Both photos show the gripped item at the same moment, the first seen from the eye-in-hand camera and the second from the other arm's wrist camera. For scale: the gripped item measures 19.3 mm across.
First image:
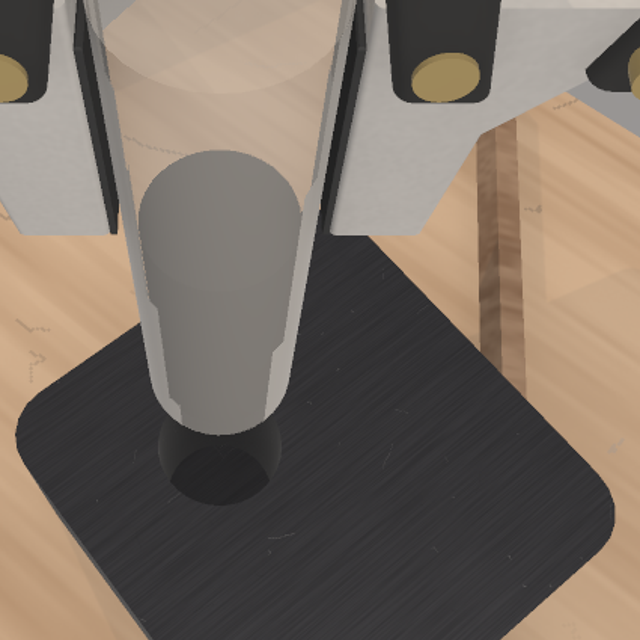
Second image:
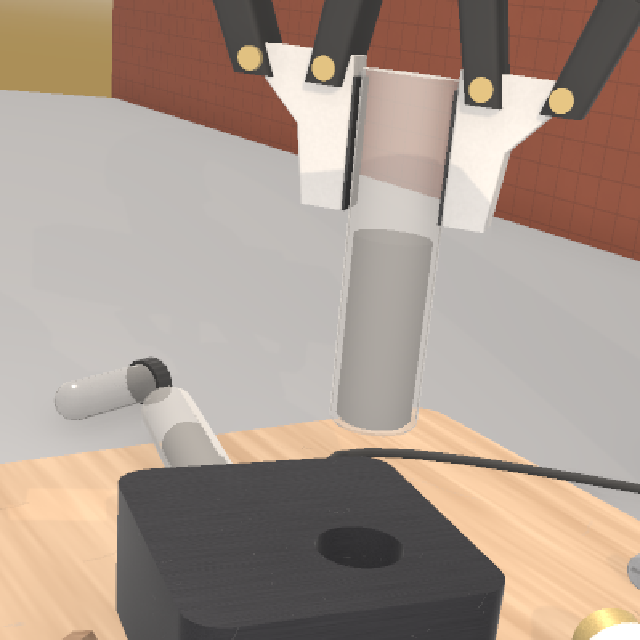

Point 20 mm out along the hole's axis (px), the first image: [219, 403]
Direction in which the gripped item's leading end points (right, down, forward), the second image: [-0.12, 0.92, 0.37]

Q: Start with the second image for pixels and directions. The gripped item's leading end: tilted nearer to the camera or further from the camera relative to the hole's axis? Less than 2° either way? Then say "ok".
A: ok
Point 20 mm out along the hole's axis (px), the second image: [368, 467]
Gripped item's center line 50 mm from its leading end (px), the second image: [398, 191]

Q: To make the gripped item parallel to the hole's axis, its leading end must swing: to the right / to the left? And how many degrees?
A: 0°
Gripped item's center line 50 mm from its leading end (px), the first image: [219, 165]
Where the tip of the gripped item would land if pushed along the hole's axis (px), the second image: [358, 548]
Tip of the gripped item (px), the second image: [372, 422]
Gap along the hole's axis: 3.11 cm
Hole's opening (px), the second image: [359, 546]
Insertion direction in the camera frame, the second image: [-0.12, 0.92, 0.37]
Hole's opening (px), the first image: [219, 445]
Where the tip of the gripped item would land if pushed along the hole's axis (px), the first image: [219, 440]
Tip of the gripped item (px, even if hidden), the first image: [219, 371]
